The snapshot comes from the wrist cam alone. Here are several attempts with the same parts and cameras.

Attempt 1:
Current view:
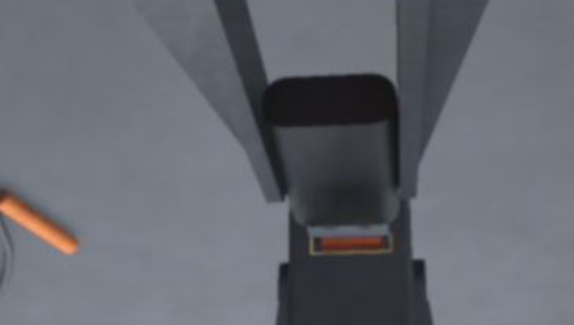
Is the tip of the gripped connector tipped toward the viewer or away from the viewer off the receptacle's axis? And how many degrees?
0°
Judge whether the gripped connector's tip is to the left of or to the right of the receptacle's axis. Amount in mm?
0 mm
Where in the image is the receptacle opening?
(350, 238)
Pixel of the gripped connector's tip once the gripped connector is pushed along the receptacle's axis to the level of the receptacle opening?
(350, 238)
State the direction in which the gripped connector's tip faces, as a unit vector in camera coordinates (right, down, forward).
[0.09, 0.37, 0.92]

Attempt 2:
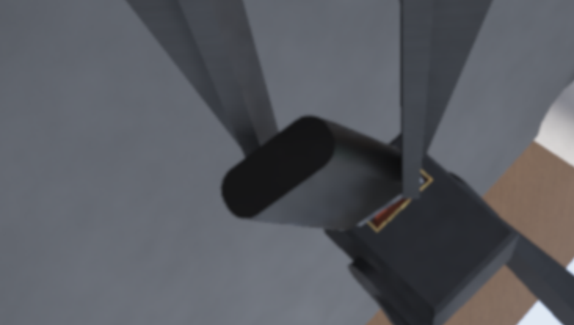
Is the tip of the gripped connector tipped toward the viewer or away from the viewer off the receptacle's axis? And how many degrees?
Away, 17°
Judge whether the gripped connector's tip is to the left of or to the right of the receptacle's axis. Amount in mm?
Left, 2 mm
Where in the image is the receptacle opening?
(394, 196)
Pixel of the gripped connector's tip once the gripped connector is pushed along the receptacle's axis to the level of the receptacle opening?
(386, 219)
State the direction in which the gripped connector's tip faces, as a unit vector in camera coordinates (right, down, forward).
[0.39, 0.06, 0.92]

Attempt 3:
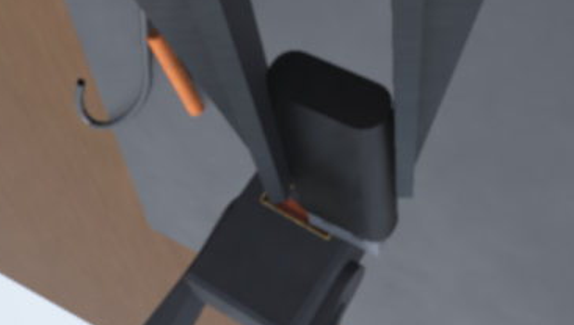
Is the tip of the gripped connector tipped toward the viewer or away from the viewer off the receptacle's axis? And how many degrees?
Toward, 3°
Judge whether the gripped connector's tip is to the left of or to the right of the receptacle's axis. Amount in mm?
Right, 8 mm
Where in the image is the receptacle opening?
(301, 207)
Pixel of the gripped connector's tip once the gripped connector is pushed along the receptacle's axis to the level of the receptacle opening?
(350, 234)
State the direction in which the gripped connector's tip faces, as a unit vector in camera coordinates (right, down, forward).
[0.10, 0.43, 0.90]

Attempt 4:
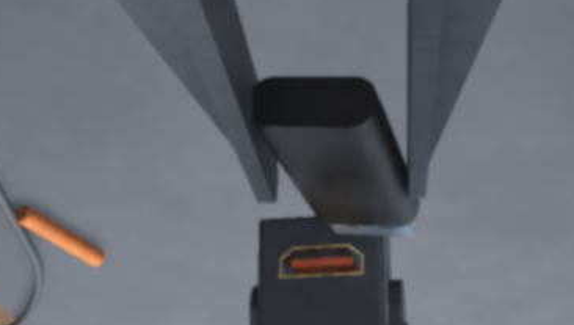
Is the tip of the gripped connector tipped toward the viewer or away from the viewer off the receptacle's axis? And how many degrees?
Toward, 2°
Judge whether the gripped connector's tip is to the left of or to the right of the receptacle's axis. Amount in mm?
Right, 12 mm
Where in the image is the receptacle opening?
(321, 260)
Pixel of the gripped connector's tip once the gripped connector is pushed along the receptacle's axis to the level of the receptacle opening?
(377, 227)
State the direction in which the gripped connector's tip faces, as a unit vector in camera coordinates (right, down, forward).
[0.25, 0.37, 0.89]

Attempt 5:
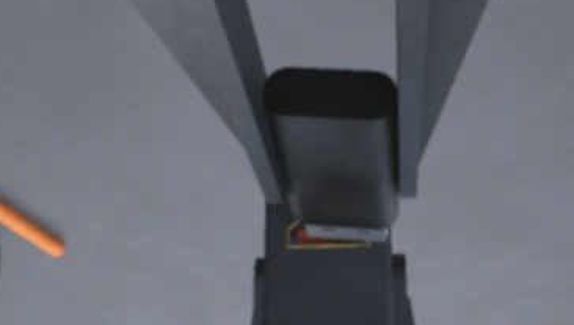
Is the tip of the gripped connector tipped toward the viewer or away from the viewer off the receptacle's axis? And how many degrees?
Toward, 1°
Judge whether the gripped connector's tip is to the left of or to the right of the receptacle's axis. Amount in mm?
Right, 4 mm
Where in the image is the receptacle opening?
(328, 232)
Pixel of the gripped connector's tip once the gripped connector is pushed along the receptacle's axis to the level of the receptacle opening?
(348, 231)
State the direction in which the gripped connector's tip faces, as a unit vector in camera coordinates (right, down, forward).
[0.09, 0.41, 0.91]

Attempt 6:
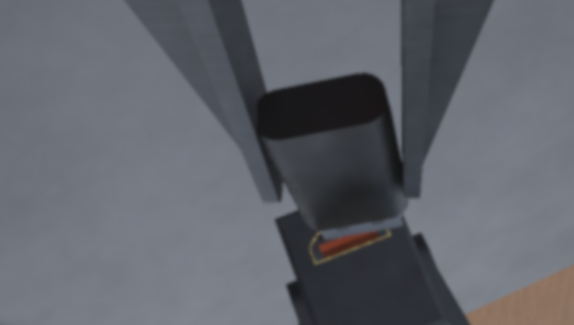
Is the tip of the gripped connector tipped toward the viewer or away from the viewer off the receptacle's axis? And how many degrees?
0°
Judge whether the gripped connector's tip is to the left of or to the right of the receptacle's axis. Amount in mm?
Right, 3 mm
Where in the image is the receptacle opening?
(347, 236)
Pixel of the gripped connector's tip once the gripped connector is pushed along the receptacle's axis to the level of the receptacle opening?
(365, 235)
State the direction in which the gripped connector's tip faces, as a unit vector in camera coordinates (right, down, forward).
[0.17, 0.34, 0.92]

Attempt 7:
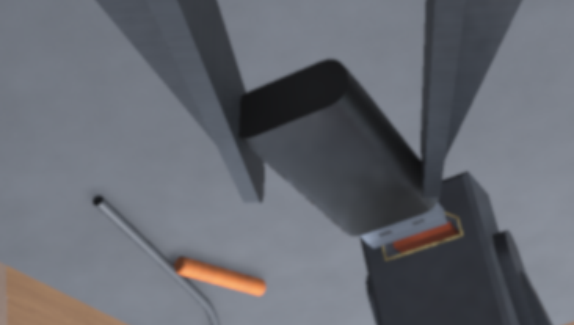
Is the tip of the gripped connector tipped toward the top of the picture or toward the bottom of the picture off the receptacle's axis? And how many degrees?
Down, 6°
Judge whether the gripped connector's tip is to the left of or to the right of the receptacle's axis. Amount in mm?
0 mm
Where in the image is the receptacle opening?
(420, 234)
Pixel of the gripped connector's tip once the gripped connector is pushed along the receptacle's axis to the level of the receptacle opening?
(419, 234)
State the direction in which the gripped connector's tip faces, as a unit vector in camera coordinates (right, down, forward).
[0.44, 0.39, 0.81]

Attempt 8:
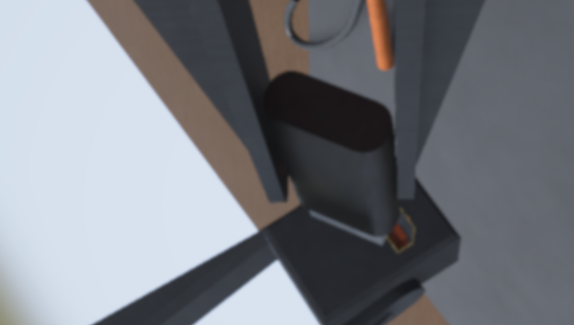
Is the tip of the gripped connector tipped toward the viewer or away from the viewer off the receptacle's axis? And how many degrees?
Away, 2°
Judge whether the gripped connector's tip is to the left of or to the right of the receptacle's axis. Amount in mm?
Left, 7 mm
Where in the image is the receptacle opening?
(388, 214)
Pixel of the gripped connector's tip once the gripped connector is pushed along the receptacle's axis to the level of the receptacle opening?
(356, 241)
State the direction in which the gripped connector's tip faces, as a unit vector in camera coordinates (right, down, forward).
[0.11, 0.32, 0.94]
